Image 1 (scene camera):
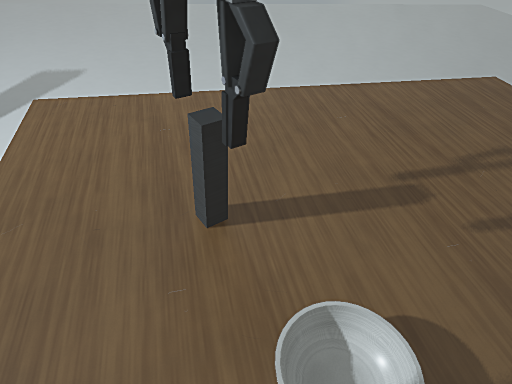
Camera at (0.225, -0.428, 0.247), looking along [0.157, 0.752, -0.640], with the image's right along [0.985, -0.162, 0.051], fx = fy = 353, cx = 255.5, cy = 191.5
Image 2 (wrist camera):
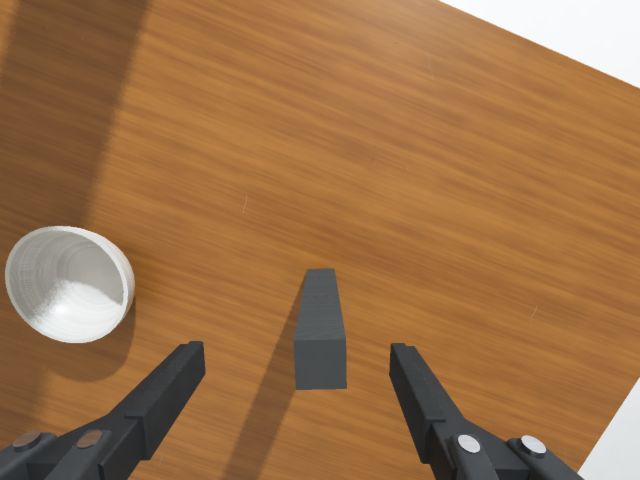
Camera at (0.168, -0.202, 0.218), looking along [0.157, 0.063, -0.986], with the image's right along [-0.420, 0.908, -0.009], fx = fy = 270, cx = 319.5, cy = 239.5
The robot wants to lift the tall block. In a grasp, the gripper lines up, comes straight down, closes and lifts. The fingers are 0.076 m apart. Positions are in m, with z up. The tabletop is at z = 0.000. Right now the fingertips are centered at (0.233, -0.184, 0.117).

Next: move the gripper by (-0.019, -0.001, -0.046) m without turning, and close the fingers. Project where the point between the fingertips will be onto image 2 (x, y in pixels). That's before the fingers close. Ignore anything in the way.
(317, 282)

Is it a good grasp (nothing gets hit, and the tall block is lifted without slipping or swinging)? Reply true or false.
false

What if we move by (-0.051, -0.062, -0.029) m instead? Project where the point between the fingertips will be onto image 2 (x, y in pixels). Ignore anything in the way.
(227, 181)

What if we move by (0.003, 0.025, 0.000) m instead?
(347, 387)

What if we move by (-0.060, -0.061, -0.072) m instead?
(257, 172)

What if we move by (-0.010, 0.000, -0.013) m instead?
(308, 322)

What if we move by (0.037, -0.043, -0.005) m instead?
(174, 383)

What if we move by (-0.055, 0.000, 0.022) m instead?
(365, 250)
